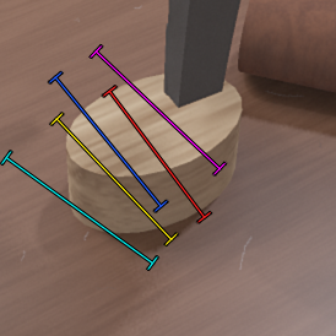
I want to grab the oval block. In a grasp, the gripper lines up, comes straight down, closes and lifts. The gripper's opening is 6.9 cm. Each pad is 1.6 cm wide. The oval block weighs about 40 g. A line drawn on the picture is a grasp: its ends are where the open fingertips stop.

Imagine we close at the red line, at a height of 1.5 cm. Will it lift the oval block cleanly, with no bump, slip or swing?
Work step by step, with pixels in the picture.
Open fingertips: (109, 91) and (204, 217)
Way in: clear.
The fingers overlap it by 1.5 cm from their tips.
Width at the pads: 4.2 cm
Once gripped, the pads press on it head-on.
Weight: about 40 g
Center of mass: (154, 151), 0.0 cm horizontally from the middle of where it's gripped
The pads can hold that.
Answer: Yes
